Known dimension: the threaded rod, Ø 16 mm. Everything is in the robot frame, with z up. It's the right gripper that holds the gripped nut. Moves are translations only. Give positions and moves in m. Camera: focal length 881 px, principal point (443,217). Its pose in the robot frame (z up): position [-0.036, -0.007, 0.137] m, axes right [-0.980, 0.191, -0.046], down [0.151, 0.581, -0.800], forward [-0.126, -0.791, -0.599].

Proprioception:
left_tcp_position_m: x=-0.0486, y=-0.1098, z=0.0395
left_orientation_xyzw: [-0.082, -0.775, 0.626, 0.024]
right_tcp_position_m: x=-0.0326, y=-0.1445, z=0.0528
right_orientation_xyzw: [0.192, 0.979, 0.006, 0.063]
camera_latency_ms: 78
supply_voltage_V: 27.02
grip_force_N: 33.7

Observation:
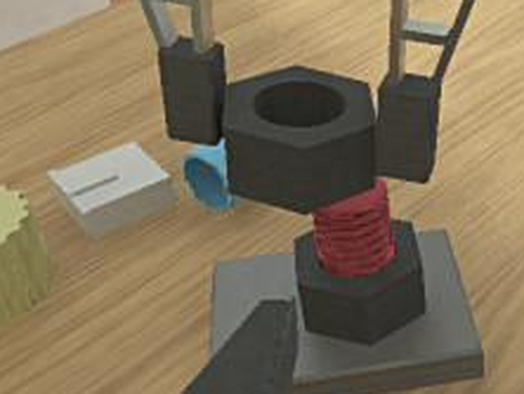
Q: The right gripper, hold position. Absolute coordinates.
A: x=-0.0326, y=-0.1445, z=0.0528

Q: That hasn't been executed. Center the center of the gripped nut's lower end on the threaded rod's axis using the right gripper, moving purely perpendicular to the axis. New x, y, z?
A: x=-0.0408, y=-0.1516, z=0.0528
